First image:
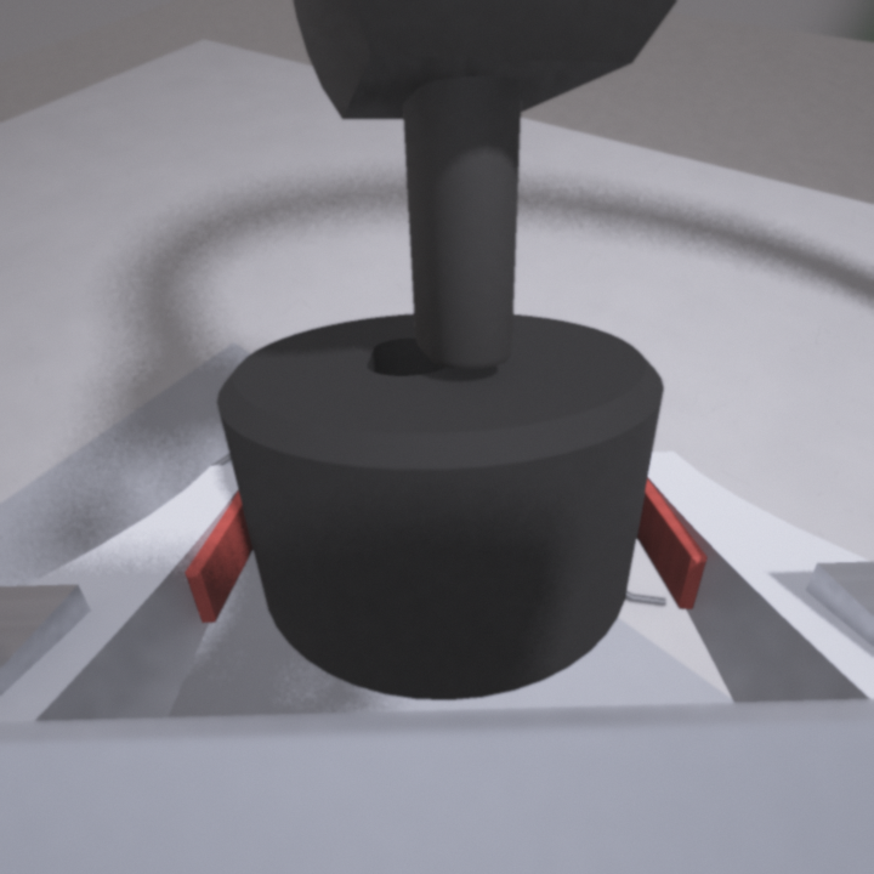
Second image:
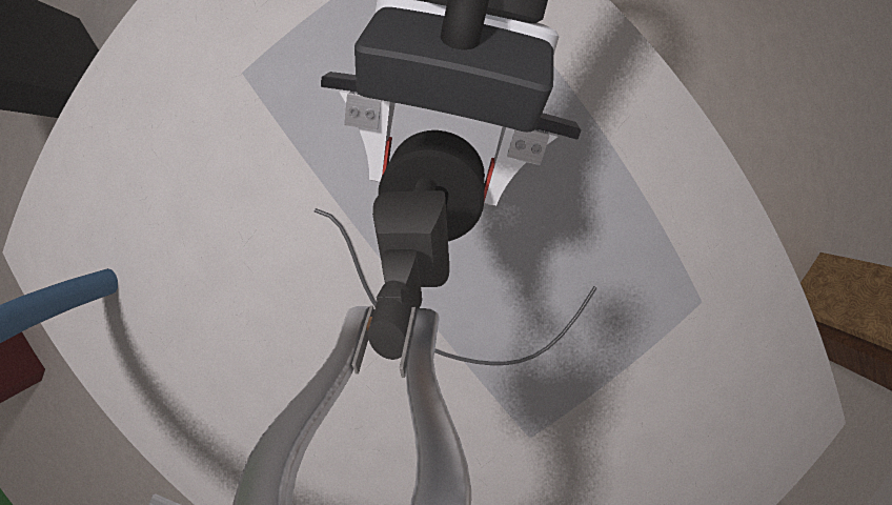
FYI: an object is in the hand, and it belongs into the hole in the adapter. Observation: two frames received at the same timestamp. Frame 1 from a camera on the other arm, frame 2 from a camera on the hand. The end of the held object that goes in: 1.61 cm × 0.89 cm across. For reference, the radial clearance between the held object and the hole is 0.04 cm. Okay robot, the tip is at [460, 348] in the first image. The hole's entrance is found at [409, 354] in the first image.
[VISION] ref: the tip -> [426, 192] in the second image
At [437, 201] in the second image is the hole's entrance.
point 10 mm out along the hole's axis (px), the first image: [404, 270]
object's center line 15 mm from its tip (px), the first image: [458, 202]
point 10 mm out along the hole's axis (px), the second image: [435, 211]
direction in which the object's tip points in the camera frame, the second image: [0.09, -0.60, 0.79]
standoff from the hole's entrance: 2 mm
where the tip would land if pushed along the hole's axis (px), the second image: [426, 190]
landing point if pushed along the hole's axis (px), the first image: [460, 364]

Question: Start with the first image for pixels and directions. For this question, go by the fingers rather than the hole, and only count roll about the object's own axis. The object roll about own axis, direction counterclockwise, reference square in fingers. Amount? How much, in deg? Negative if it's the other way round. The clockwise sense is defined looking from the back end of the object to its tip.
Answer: 0

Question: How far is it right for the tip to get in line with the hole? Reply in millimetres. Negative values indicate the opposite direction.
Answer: -6

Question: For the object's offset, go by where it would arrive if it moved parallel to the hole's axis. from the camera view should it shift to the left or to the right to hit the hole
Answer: to the left

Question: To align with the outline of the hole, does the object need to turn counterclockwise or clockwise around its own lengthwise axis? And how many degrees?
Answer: 14° clockwise

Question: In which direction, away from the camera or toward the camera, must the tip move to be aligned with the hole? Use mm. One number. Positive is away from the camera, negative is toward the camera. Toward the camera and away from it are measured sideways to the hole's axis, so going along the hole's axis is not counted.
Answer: 5

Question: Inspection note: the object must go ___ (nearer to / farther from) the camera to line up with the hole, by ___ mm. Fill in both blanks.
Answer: Farther from, 5 mm
